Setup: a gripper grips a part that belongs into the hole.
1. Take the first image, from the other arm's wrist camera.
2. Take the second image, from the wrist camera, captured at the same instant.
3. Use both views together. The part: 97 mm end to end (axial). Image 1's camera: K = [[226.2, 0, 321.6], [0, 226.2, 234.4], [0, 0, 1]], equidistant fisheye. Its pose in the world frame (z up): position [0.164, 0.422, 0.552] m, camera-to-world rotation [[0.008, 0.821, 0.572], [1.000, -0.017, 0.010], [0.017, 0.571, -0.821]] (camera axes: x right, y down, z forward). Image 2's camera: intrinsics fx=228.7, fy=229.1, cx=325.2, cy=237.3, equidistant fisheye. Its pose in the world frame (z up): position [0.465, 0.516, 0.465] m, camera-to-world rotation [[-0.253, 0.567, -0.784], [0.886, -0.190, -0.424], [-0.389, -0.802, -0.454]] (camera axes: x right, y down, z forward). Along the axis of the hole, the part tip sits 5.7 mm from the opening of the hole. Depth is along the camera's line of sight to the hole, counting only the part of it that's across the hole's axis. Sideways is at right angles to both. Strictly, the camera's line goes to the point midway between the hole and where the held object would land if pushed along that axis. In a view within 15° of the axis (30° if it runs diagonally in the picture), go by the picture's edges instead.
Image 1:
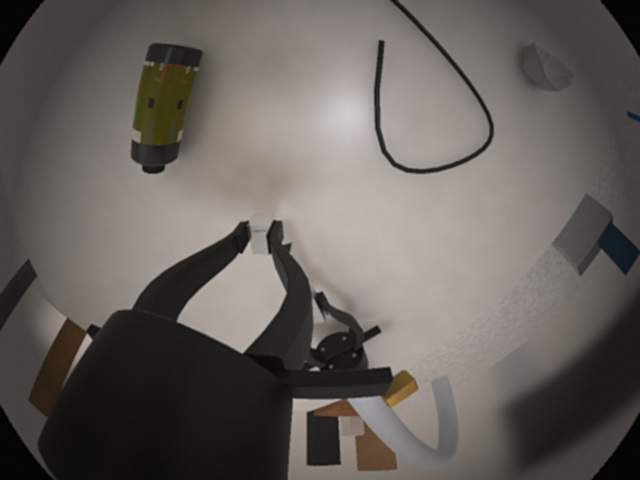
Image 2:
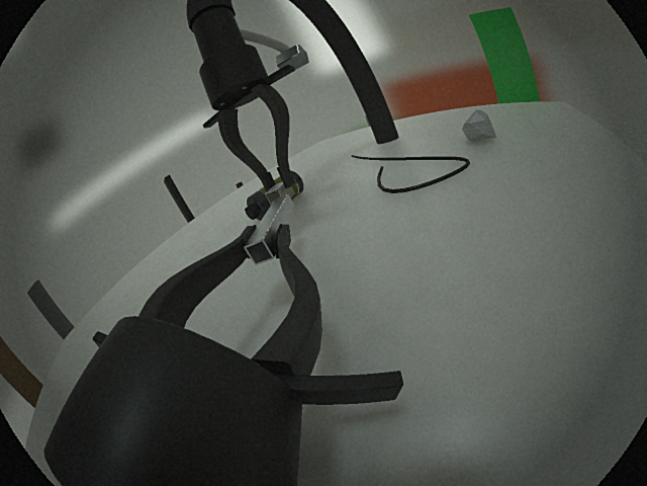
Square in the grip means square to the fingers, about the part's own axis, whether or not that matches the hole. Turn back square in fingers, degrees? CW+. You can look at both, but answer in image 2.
+21°
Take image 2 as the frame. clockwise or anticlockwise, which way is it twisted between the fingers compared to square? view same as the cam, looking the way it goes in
anticlockwise
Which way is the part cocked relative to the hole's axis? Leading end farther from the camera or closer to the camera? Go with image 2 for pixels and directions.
Farther
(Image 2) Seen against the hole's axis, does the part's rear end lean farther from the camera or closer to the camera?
Closer
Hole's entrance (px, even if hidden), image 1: [266, 247]
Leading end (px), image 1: [283, 249]
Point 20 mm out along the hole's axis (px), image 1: [270, 266]
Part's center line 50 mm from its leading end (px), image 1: [304, 289]
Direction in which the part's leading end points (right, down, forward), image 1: [-0.29, -0.80, -0.52]
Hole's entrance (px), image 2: [275, 198]
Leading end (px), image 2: [284, 202]
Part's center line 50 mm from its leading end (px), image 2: [274, 222]
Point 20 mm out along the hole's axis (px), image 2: [266, 207]
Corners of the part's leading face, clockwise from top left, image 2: [275, 199], [288, 193], [294, 206], [281, 211]
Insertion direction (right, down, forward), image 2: [0.26, -0.55, 0.79]
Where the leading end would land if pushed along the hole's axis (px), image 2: [287, 200]
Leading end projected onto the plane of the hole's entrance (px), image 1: [282, 243]
